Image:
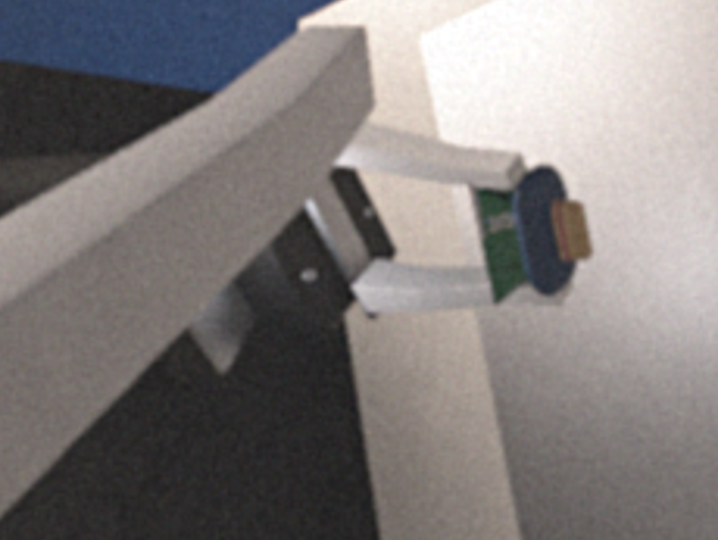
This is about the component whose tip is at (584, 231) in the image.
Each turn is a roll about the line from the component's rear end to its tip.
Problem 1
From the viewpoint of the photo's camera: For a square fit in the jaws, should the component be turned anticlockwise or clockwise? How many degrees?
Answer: anticlockwise, 18°
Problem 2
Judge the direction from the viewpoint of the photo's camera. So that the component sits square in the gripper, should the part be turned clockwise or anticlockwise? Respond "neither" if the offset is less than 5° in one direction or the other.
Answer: anticlockwise
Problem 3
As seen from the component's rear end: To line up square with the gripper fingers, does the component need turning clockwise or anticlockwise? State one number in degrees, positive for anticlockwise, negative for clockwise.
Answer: -18
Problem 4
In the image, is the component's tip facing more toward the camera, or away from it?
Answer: toward
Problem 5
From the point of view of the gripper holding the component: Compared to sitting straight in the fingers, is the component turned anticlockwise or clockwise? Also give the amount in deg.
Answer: anticlockwise, 18°
